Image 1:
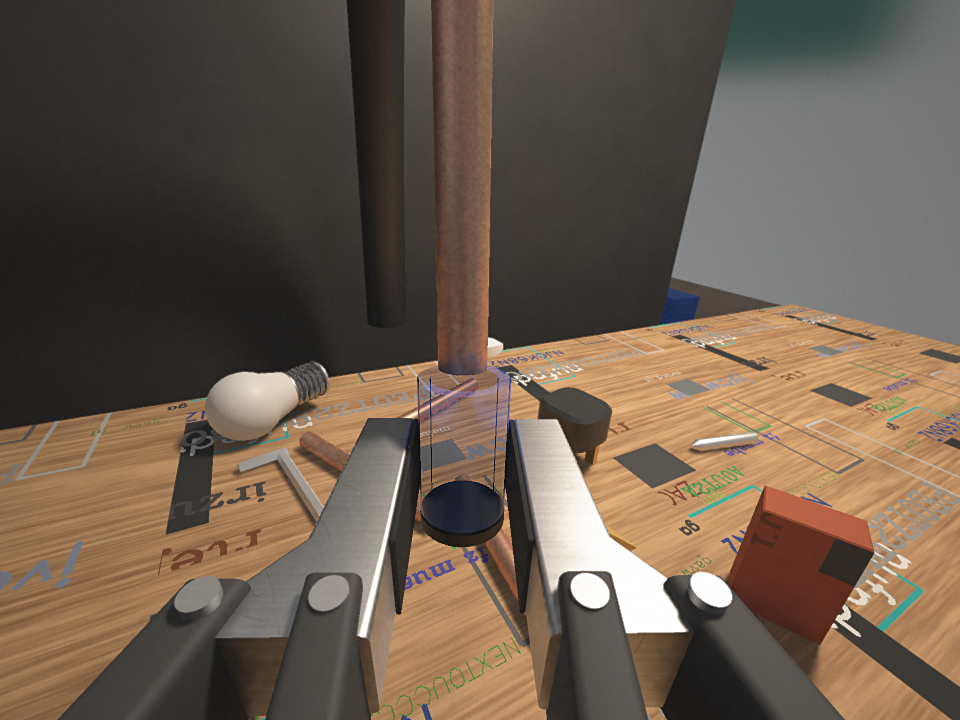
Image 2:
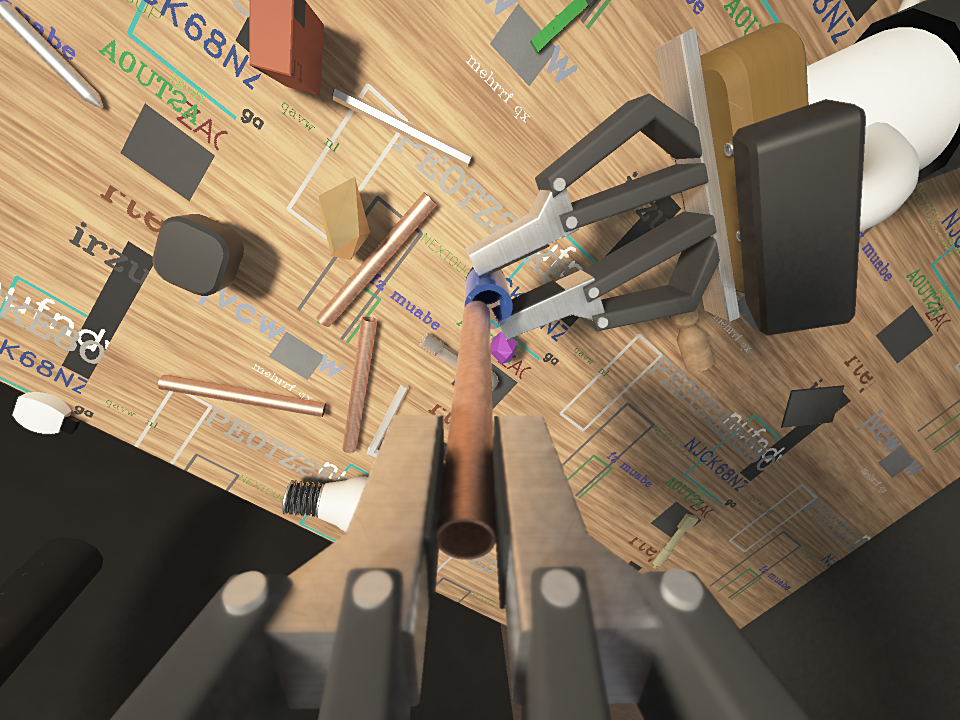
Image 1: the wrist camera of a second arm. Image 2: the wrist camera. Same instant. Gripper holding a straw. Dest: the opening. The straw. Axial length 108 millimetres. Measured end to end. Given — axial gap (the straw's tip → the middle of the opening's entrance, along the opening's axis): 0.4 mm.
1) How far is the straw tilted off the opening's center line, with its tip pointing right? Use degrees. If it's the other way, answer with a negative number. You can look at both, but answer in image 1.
+1
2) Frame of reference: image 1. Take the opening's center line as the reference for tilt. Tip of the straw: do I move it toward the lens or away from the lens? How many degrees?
Away from the lens, 2°
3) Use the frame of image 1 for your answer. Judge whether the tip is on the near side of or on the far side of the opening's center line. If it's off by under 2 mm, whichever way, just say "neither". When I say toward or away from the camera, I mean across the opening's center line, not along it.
Far side
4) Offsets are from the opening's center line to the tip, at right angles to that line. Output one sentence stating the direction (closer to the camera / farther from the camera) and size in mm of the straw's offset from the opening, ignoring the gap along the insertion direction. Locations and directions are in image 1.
The straw is 5.3 mm farther from the camera.
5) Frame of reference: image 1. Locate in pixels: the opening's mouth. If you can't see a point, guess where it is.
(464, 378)
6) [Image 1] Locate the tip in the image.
(462, 367)
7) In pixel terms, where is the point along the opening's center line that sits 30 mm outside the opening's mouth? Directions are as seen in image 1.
(466, 225)
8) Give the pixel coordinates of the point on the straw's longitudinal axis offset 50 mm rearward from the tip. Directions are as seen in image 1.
(462, 106)
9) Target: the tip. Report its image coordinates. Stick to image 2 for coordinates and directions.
(476, 313)
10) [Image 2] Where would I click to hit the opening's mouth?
(488, 307)
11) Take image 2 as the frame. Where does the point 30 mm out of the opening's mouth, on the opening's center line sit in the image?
(491, 336)
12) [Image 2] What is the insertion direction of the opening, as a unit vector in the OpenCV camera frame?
[-0.02, -0.45, 0.89]
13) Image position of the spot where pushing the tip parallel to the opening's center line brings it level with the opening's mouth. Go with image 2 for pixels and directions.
(476, 313)
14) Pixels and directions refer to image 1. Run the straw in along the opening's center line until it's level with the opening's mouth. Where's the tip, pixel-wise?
(462, 369)
